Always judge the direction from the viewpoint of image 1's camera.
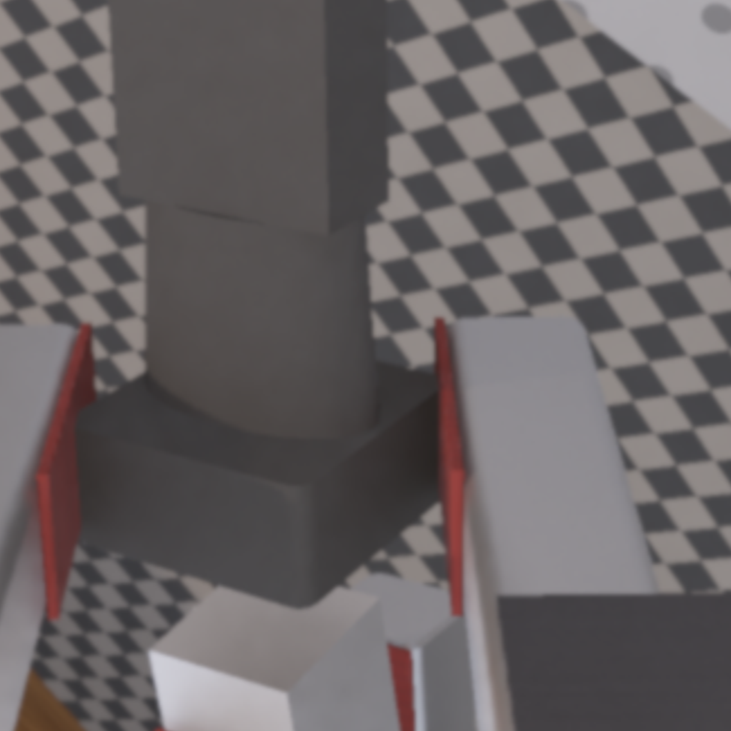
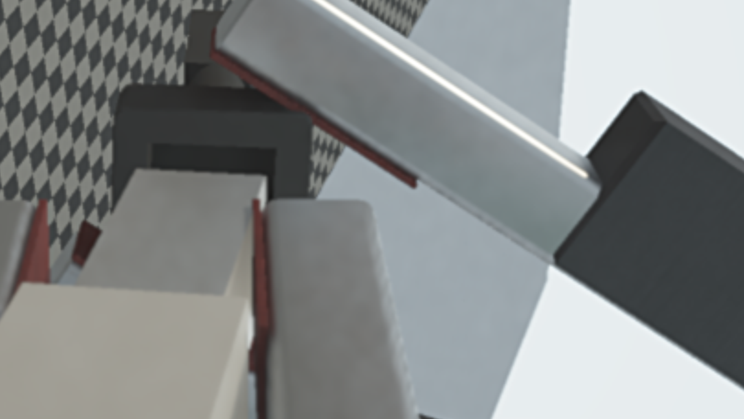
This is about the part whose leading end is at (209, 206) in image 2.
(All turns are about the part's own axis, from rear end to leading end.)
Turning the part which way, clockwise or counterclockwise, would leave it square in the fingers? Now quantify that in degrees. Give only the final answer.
counterclockwise, 31 deg
